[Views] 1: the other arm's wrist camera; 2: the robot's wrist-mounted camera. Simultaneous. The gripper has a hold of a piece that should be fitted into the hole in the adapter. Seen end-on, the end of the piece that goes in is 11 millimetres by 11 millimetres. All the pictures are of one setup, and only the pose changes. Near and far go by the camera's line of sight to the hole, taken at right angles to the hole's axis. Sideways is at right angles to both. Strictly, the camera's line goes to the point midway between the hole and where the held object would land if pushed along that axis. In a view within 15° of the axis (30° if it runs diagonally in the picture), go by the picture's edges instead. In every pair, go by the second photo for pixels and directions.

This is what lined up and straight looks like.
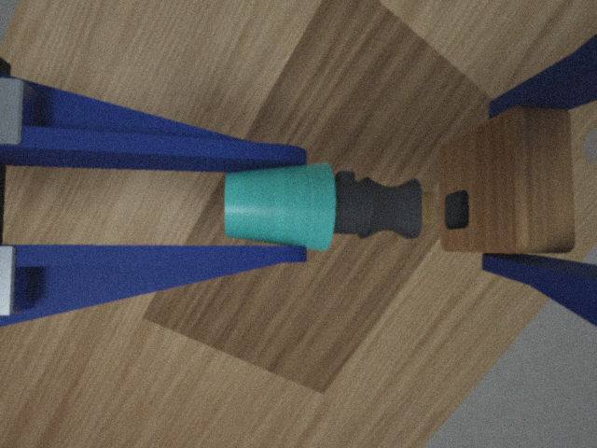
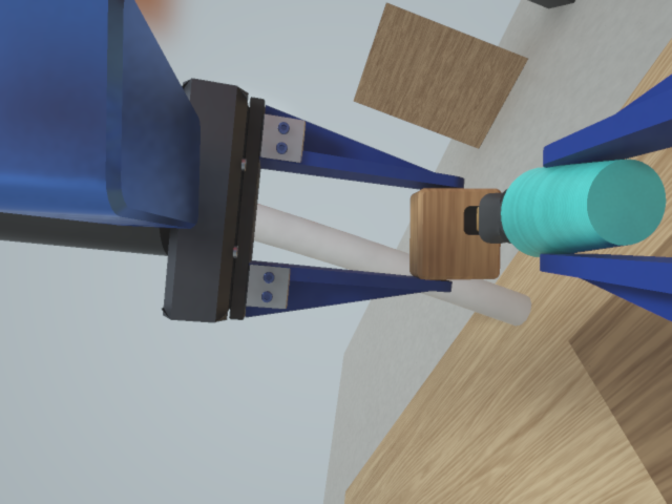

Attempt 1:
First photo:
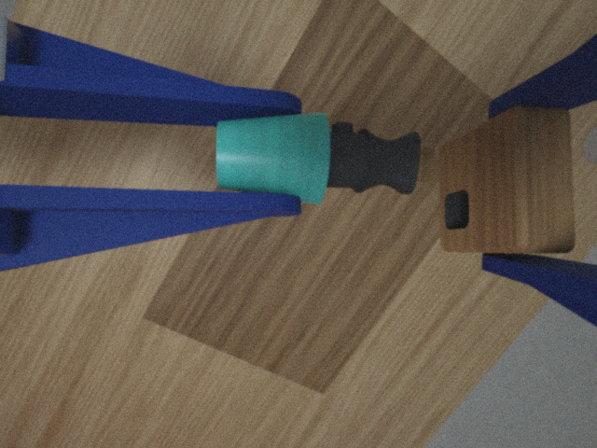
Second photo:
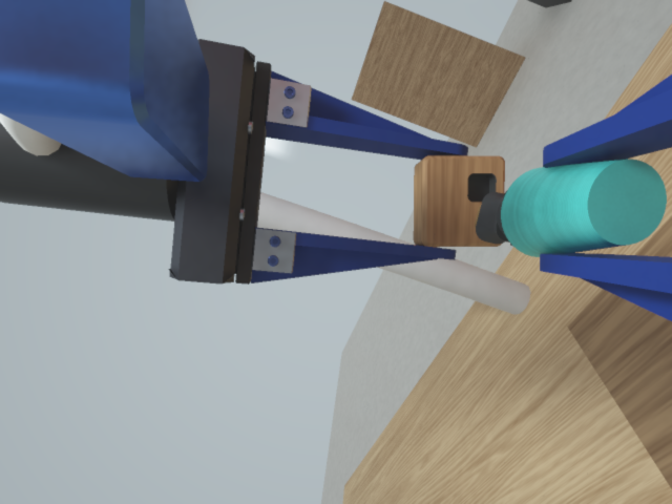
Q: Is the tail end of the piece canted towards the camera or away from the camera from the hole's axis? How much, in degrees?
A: 0°
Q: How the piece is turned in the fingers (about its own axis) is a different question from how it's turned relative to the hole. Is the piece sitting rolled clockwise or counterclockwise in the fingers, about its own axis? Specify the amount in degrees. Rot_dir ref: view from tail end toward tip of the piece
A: clockwise, 13°
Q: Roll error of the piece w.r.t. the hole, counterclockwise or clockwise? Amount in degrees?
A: clockwise, 13°
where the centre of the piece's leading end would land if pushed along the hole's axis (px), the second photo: (475, 220)

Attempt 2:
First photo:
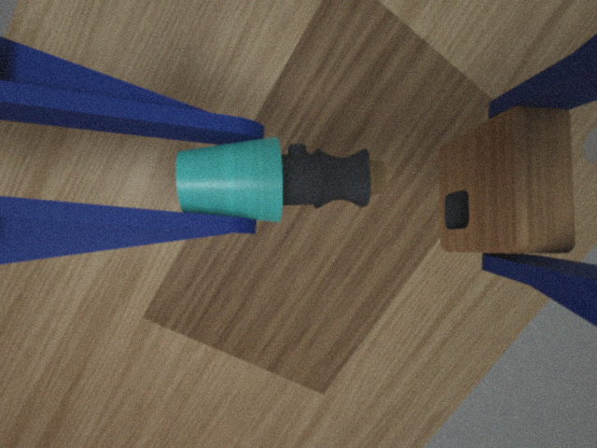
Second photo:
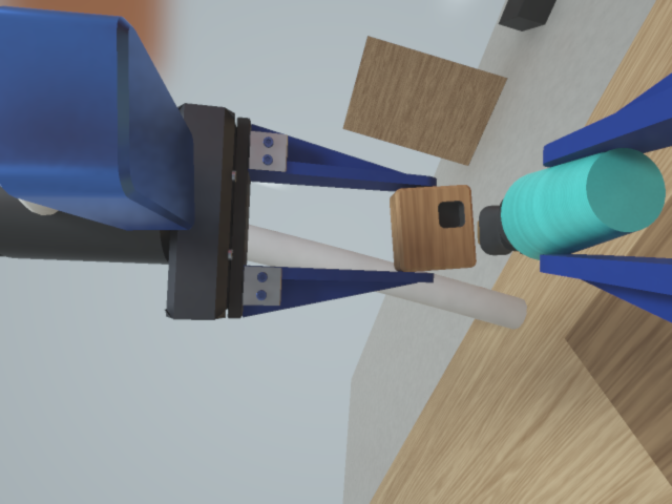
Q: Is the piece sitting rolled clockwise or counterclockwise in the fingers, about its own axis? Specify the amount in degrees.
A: 0°
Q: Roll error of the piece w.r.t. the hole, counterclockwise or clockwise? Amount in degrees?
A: clockwise, 4°
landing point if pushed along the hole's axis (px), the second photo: (465, 237)

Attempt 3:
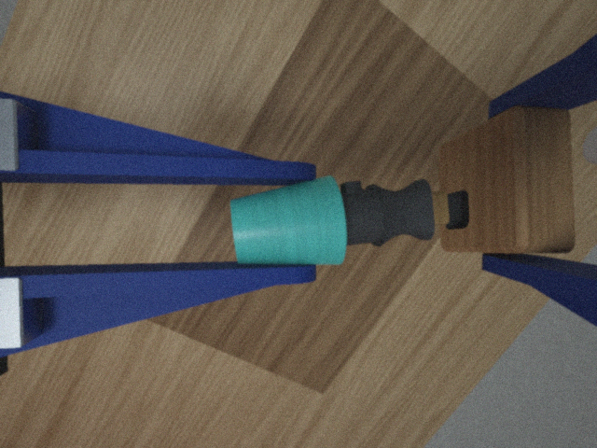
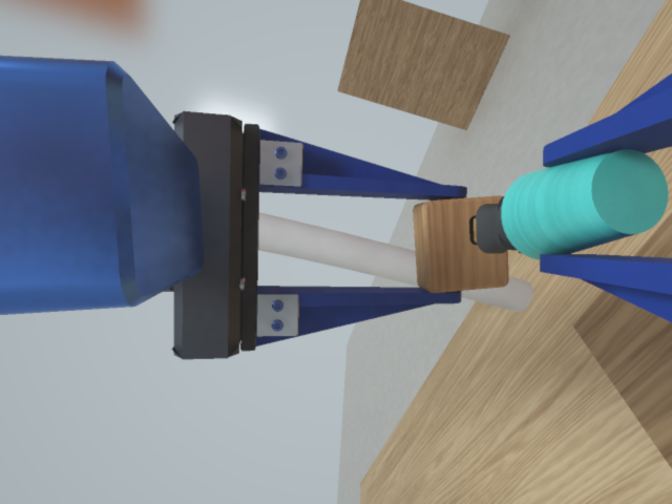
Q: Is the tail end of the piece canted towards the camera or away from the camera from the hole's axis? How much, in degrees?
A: away, 1°
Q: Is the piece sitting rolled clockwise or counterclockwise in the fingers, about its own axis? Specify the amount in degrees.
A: 0°
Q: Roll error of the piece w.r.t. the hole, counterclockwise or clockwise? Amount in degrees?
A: clockwise, 4°
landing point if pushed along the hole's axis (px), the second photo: (476, 230)

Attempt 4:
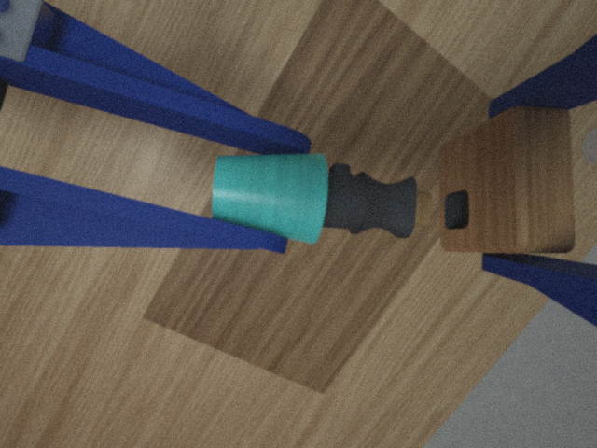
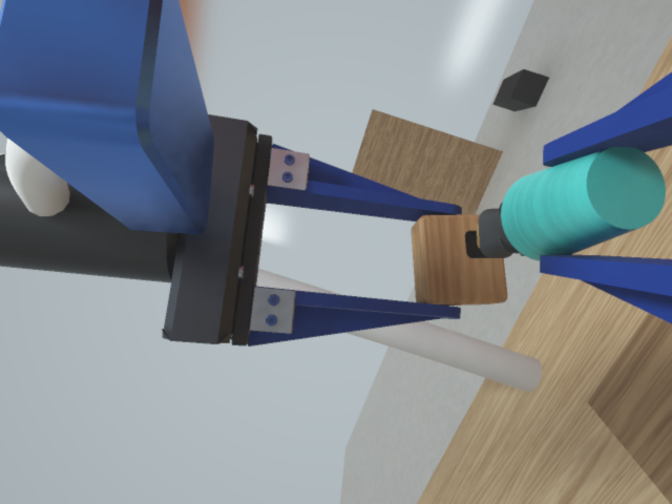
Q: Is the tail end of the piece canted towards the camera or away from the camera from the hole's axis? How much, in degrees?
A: towards, 2°
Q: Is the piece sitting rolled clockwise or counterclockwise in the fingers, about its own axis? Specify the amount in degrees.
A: 0°
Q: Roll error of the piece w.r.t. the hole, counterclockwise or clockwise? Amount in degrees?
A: clockwise, 1°
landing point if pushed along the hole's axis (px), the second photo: (475, 243)

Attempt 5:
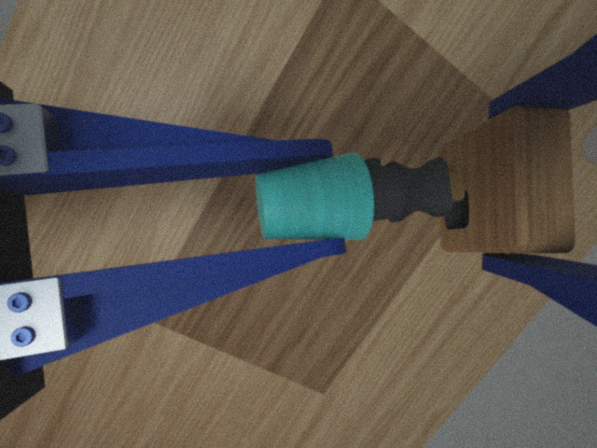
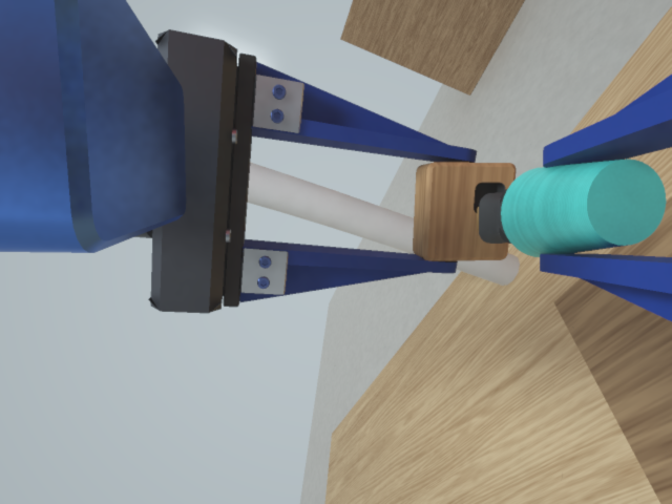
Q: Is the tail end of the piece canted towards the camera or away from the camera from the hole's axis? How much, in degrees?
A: towards, 3°
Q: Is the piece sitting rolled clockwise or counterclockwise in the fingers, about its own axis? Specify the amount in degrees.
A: 0°
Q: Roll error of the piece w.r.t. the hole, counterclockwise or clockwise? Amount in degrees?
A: 0°
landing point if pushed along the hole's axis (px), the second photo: (488, 219)
